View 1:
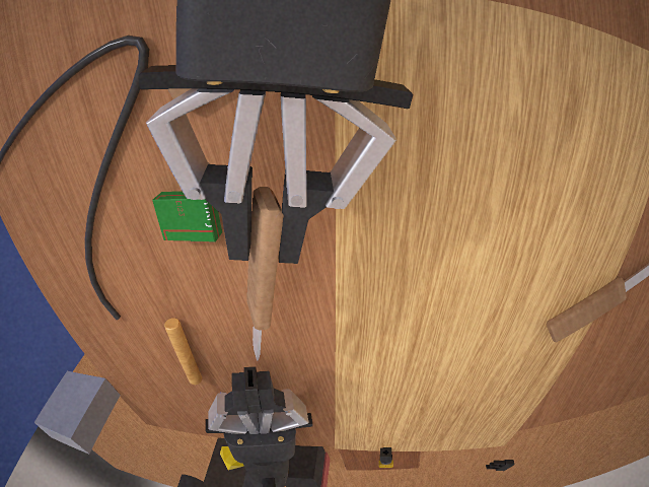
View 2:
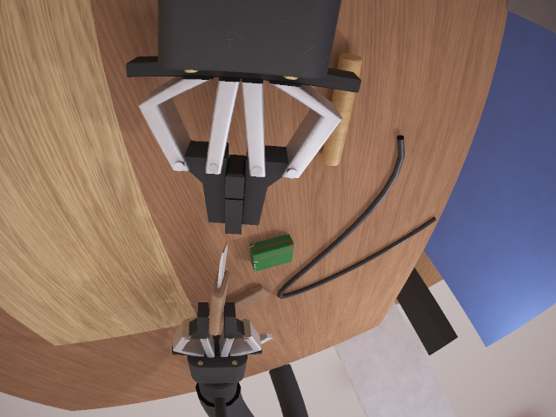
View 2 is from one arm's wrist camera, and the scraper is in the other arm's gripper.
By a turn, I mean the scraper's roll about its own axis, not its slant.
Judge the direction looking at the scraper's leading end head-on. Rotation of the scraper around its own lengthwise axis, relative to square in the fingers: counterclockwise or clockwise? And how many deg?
16° clockwise

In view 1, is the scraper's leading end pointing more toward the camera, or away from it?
away

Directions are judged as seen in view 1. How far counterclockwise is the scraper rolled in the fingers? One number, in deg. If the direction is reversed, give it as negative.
16

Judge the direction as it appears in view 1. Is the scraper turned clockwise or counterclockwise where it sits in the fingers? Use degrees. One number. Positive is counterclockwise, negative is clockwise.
16
